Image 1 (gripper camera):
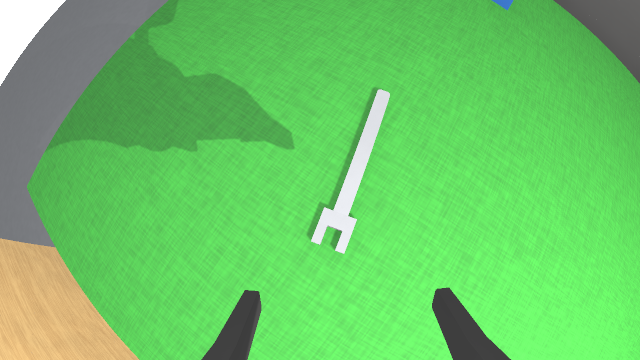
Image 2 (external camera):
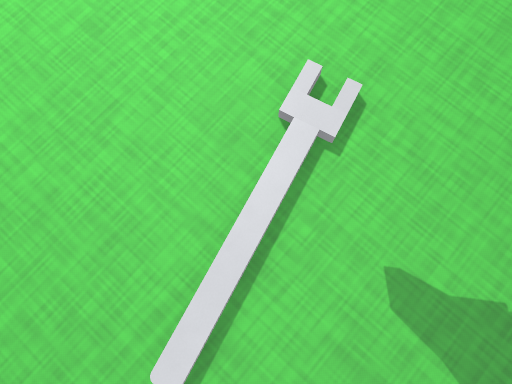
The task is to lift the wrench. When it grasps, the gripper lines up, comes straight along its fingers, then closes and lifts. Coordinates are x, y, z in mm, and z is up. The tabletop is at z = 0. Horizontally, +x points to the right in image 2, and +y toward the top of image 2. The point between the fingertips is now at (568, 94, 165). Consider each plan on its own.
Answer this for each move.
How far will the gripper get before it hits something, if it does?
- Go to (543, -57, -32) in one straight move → About 206 mm
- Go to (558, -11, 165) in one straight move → All the way
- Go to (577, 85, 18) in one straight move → All the way
